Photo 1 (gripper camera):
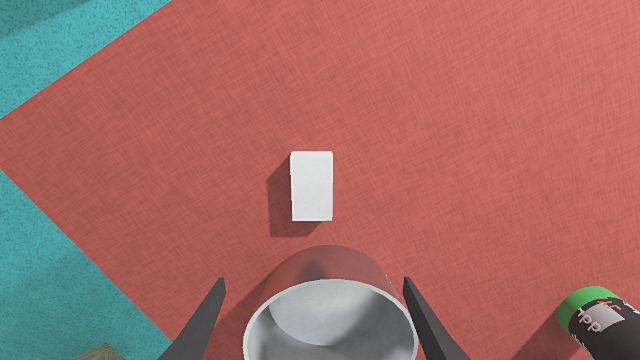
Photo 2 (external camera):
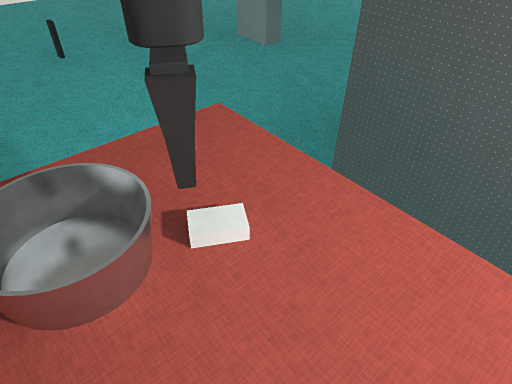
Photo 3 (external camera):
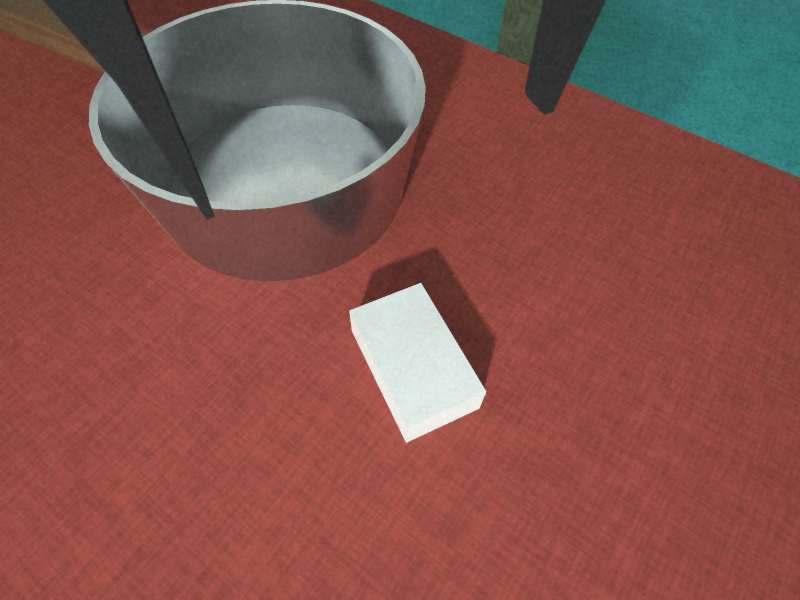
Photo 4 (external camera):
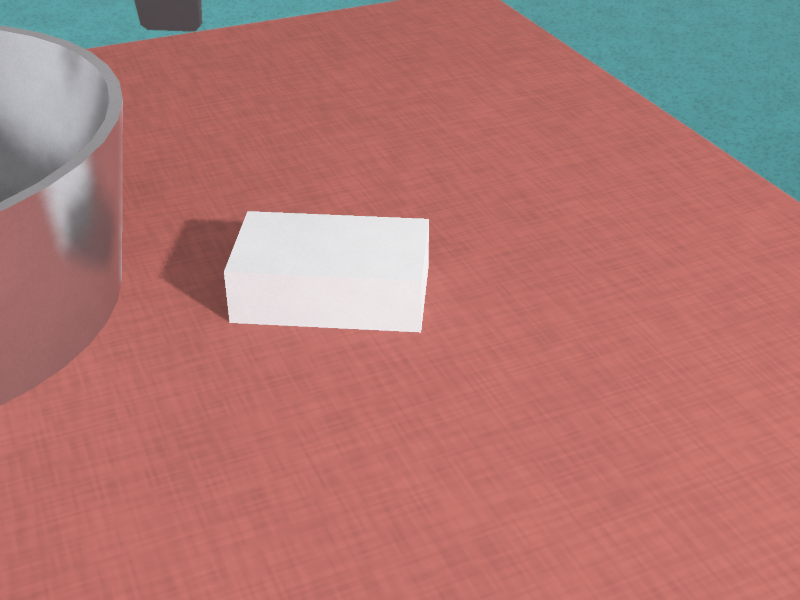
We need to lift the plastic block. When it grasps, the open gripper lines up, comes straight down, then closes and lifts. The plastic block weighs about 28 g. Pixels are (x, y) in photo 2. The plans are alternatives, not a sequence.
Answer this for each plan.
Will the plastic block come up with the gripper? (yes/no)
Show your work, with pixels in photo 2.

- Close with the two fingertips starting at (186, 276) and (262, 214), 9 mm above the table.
Way in: clear.
The fingers overlap it by 9 mm from their tips.
They meet a corner or a slope.
That's too steep for friction to hold.
Answer: no

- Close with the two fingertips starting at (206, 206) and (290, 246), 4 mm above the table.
Way in: clear.
The fingers overlap it by 14 mm from their tips.
They meet a corner or a slope.
That's too steep for friction to hold.
Answer: no

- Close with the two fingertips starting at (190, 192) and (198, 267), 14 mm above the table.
Way in: clear.
The fingers overlap it by 4 mm from their tips.
Width at the pads: 32 mm
Once gripped, the pads press on it head-on.
Weight: about 28 g
Center of mass: (217, 225), 23 mm horizontally from the middle of where it's gripped
The pads can hold that.
Answer: yes
